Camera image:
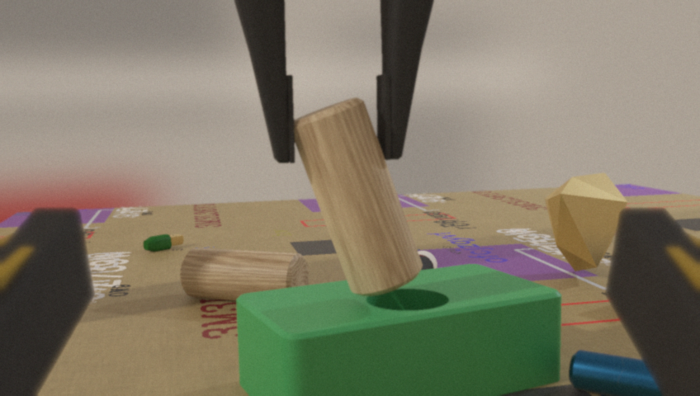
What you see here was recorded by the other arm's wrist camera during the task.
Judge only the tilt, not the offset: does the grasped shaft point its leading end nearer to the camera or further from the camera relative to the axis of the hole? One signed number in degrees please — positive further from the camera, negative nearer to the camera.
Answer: 5
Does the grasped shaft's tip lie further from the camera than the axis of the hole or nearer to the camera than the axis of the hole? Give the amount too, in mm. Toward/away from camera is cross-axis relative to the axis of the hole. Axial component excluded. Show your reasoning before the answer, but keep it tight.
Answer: Leading end at [388, 281], hole at [407, 299]
Gap along the axis ≈ 7.5 mm
Pushed straight in, it lands at [388, 300]
Its miss has a component of 1.7 px nearer to the camera
Scale that way ≈ 0.7 px/mm
Offset = 1.7 / 0.7 = 2.4 mm
Answer: 2.4 mm nearer
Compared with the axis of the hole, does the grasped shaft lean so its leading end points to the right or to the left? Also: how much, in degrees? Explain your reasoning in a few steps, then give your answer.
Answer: Leading end at [388, 281]
50 mm back along its center line: [342, 158]
If it were straight, that would be at [386, 149]
The difference has a component of 43.4 px to the left
At about 2.72 px/mm, that's 43.4 / 2.72 = 16.0 mm
Its tail end leans asin(16.0 / 50) = 19° that way, so its leading end points to the right
Answer: 19° right
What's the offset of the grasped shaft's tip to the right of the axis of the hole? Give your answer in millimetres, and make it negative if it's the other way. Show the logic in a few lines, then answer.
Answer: Leading end at [388, 281], hole at [407, 299]
Gap along the axis ≈ 7.5 mm
Pushed straight in, it lands at [388, 300]
Its miss has a component of 19.0 px to the left
Scale that way ≈ 2.63 px/mm
Offset = 19.0 / 2.63 = 7.2 mm
Answer: -7.2
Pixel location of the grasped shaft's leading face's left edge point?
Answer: [357, 291]
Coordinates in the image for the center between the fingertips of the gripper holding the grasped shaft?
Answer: [337, 160]
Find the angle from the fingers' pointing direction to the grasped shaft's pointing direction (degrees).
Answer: 19
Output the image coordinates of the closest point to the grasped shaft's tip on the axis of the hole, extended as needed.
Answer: [407, 279]
